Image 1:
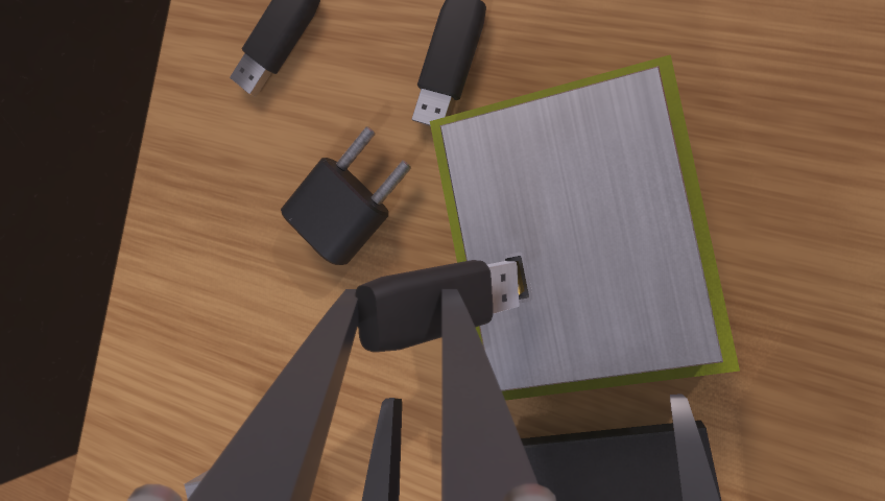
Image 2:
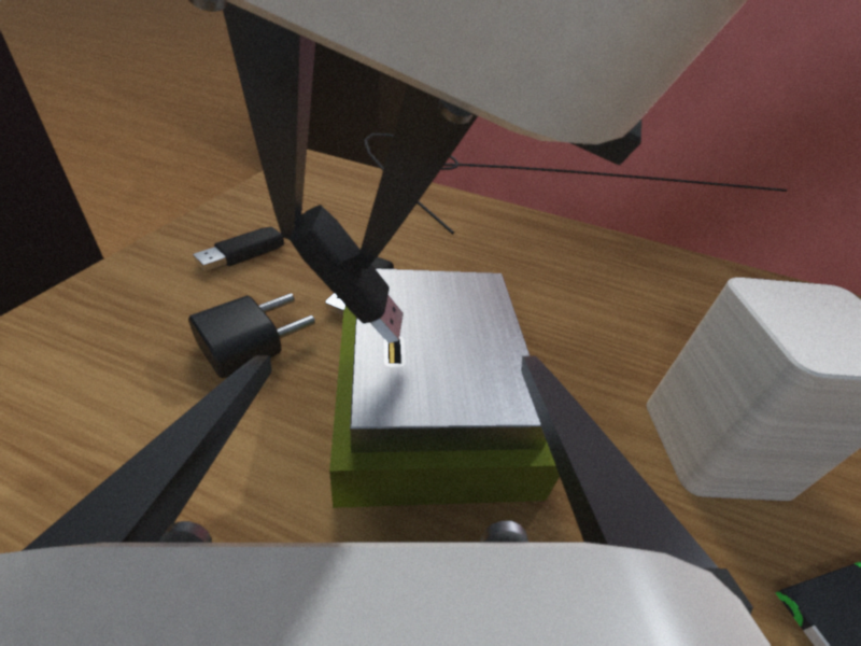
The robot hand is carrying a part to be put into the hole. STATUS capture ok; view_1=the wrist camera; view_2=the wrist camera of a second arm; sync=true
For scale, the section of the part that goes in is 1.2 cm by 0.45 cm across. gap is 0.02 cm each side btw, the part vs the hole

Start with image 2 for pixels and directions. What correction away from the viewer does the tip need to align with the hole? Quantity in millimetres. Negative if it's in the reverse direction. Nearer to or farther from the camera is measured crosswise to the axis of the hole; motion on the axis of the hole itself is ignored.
0.9

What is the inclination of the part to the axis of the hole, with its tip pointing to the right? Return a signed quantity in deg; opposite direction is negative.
34.2

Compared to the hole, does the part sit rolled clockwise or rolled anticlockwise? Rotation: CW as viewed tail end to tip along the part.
clockwise

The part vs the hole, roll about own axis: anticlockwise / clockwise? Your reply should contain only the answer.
clockwise

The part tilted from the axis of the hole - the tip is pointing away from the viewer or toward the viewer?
away

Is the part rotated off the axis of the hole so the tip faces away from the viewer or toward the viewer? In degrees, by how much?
3.3° away

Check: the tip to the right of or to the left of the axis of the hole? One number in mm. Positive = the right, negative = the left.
0.1
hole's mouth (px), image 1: (517, 278)
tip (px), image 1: (512, 283)
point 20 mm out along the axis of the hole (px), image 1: (506, 282)
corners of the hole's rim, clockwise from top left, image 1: (504, 258), (521, 255), (529, 297), (513, 300)
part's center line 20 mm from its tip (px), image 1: (456, 297)
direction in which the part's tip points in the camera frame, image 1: [0.75, -0.12, 0.65]
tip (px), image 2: (396, 328)
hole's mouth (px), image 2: (394, 351)
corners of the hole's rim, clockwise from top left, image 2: (387, 338), (400, 338), (402, 364), (387, 364)
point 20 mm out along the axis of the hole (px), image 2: (397, 306)
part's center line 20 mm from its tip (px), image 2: (361, 287)
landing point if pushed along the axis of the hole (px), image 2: (394, 352)
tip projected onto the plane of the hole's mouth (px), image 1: (517, 281)
